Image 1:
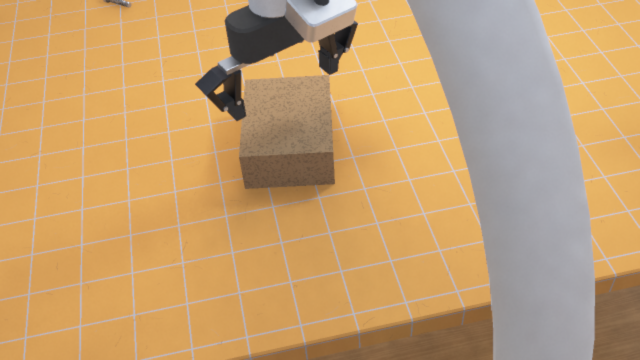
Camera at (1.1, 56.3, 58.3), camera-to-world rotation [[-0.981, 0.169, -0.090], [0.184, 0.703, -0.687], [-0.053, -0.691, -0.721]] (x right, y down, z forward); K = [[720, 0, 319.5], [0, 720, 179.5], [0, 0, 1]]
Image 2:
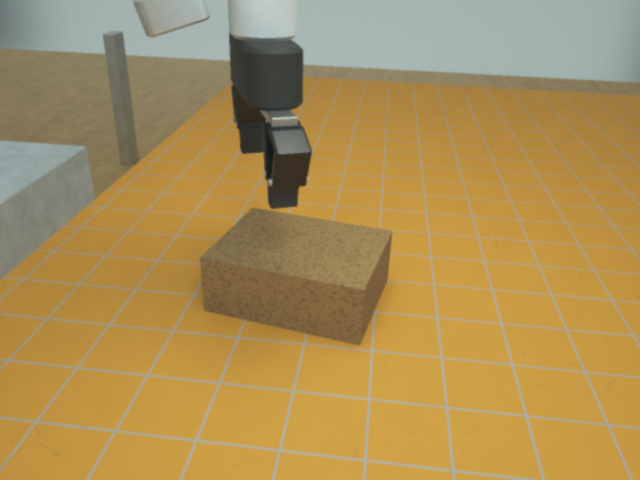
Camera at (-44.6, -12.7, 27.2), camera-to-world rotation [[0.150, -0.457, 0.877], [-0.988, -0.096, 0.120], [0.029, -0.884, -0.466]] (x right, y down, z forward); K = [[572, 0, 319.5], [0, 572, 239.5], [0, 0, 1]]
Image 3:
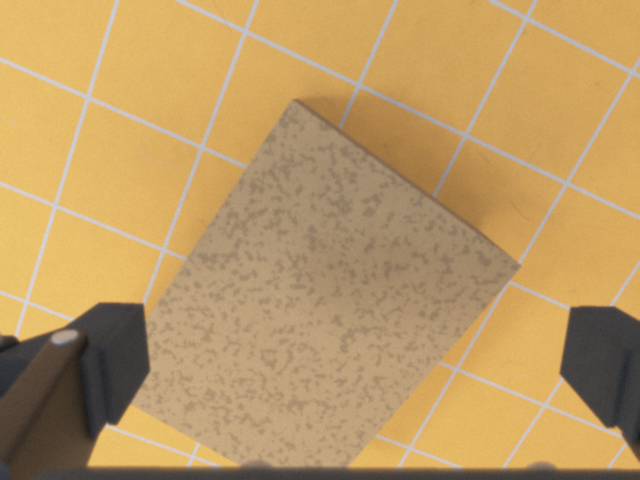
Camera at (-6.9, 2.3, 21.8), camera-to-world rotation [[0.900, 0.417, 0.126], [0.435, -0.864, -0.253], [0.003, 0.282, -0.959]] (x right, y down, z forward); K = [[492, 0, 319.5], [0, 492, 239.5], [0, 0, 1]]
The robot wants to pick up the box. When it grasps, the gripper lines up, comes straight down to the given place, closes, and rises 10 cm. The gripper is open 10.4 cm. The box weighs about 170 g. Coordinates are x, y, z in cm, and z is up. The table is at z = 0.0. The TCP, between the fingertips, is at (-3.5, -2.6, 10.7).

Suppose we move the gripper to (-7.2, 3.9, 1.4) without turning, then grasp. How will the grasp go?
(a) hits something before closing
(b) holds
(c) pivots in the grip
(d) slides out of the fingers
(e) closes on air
e

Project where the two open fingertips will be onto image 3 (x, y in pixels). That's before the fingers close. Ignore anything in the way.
(195, 52) and (462, 55)

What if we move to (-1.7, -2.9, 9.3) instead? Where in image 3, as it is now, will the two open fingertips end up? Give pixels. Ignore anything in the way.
(221, 348) and (587, 351)

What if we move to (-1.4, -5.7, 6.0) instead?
(217, 369) and (503, 371)

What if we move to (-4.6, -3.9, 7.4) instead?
(136, 308) and (463, 310)
